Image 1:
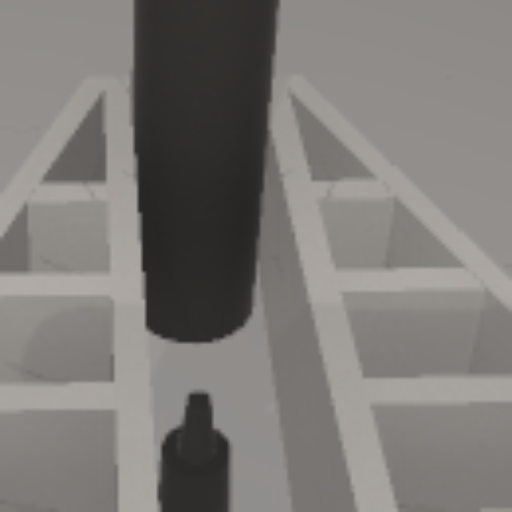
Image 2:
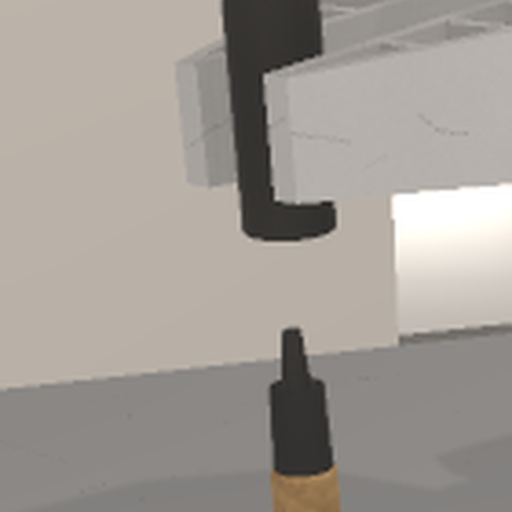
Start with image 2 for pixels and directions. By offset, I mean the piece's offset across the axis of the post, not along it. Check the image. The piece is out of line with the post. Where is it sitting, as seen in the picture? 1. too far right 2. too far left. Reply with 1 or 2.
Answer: 1

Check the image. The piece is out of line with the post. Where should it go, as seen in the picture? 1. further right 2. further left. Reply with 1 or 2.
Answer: 2

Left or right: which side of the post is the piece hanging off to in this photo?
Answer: right

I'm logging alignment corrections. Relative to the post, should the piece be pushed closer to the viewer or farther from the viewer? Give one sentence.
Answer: It should be pushed farther from the viewer.

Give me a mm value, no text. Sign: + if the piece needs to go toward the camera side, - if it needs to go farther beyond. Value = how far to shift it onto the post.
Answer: -1
